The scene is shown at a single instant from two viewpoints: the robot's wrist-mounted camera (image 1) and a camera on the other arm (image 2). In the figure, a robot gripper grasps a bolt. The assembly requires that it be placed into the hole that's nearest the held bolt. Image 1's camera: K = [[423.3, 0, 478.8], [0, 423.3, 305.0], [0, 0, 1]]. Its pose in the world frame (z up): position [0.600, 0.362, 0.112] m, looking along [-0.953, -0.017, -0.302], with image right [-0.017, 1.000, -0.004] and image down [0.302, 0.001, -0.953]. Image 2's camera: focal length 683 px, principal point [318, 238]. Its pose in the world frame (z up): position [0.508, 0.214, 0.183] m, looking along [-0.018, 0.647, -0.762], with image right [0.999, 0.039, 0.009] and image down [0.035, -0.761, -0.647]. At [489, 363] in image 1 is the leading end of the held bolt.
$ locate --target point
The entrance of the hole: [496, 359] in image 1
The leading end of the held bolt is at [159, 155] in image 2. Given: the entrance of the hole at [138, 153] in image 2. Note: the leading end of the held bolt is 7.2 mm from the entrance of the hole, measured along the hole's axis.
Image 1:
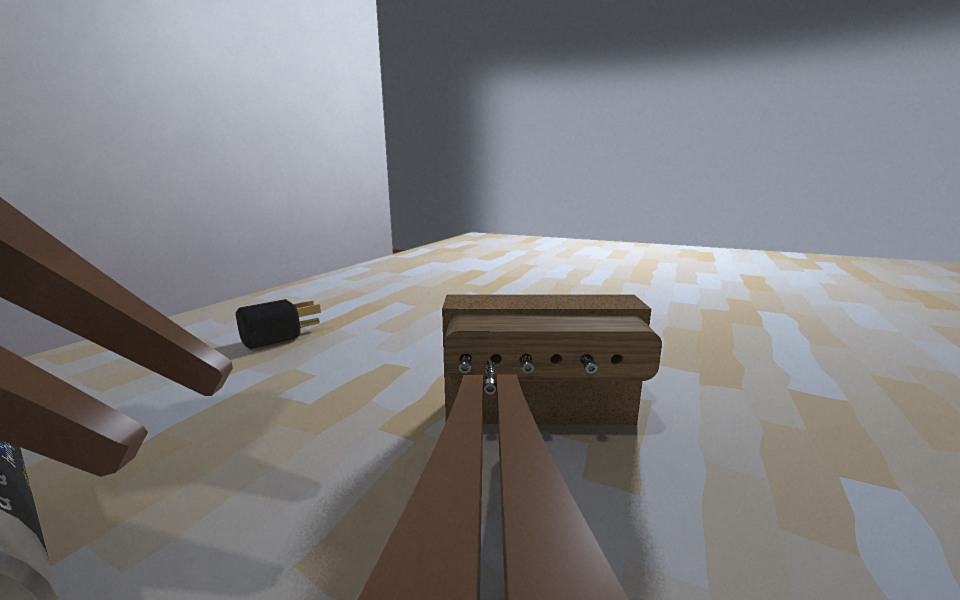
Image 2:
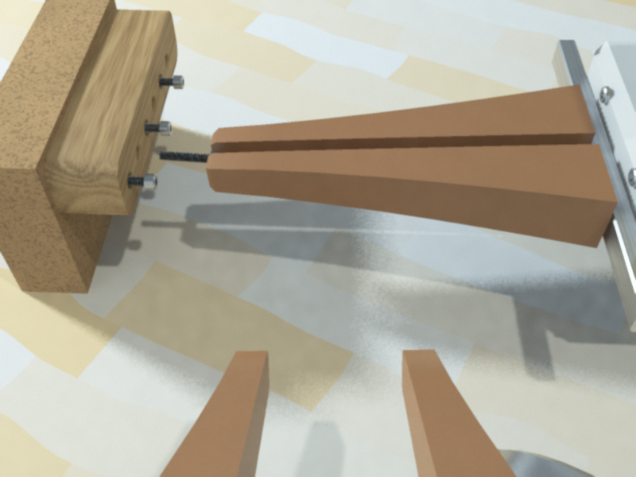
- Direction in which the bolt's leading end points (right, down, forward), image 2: [-1.00, -0.07, -0.02]
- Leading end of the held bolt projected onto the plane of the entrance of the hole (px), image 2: [135, 154]
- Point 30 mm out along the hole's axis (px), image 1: [497, 399]
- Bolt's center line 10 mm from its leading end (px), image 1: [489, 376]
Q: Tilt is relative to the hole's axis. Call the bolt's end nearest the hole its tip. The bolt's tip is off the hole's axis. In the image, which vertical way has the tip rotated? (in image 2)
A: Up
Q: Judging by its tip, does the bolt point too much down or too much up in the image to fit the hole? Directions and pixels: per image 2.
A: up
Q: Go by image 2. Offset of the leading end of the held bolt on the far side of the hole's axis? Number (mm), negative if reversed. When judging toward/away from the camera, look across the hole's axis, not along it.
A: -3.2
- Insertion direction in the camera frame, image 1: [0.02, -0.30, 0.95]
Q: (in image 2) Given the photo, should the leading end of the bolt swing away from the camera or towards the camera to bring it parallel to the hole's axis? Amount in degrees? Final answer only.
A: 2° away
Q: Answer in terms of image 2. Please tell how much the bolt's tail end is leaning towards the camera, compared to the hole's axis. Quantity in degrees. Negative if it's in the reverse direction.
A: -2
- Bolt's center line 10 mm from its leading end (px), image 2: [193, 157]
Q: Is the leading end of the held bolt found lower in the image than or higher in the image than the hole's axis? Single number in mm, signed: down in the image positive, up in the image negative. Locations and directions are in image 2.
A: +0.3
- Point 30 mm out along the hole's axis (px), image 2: [237, 156]
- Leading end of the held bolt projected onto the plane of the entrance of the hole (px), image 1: [489, 355]
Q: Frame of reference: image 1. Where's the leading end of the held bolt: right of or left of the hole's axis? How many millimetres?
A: 2.5 mm left
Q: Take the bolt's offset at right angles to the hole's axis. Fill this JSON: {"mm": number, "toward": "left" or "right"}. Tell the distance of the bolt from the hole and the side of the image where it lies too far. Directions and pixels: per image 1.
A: {"mm": 2.5, "toward": "left"}
